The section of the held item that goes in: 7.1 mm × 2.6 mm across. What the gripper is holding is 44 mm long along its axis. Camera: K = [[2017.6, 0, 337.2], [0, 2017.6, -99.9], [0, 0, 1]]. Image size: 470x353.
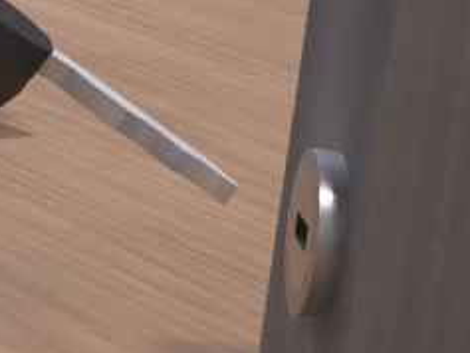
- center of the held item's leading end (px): [229, 193]
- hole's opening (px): [301, 231]
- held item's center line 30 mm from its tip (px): [15, 39]
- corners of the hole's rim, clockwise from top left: [298, 210], [308, 227], [305, 253], [294, 235]
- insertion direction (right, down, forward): [0.97, 0.12, 0.19]
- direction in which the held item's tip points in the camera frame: [0.77, 0.60, 0.23]
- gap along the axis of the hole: 0.79 cm
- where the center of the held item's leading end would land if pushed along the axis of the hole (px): [298, 200]
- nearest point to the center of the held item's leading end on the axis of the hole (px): [232, 224]
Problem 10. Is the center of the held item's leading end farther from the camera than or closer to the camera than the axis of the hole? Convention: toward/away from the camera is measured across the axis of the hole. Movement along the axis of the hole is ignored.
farther
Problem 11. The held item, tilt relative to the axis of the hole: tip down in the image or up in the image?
down
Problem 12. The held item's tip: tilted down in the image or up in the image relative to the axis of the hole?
down
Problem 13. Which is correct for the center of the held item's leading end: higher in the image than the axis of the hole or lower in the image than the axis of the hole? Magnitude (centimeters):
higher, 0.34 cm
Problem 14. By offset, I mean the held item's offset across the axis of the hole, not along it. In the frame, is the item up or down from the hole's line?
It's up from the line in the frame.
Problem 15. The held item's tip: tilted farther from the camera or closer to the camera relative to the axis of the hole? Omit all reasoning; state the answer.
farther
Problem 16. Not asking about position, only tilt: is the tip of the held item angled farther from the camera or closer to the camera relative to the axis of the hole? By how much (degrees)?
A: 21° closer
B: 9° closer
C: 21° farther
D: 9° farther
D
